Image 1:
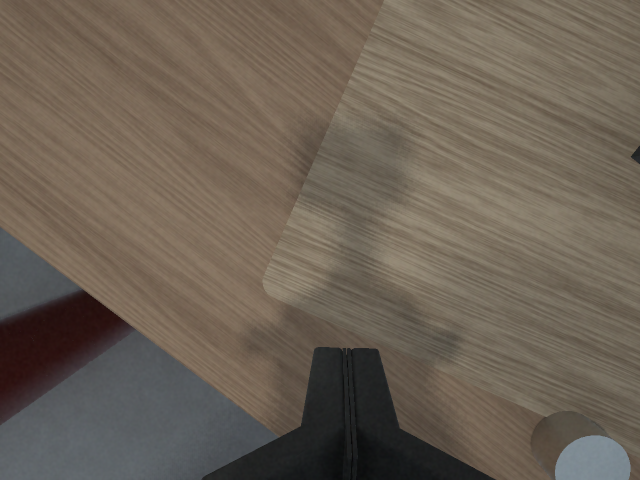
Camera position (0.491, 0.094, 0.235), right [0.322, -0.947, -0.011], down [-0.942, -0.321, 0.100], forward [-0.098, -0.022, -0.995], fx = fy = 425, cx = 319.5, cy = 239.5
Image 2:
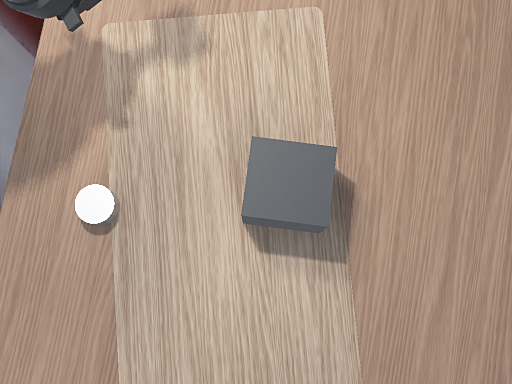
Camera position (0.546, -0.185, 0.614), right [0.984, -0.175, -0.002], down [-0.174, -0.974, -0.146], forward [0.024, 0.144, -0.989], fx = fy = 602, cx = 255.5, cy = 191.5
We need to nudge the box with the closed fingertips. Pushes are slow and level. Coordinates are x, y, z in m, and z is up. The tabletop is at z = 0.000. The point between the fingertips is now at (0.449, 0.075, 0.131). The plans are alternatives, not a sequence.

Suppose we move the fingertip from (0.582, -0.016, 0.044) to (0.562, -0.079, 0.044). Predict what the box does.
It slides, and turns counterclockwise by about 45° (seen from above).

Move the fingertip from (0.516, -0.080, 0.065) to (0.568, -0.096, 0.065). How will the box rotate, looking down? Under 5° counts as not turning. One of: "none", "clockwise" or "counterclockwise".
none
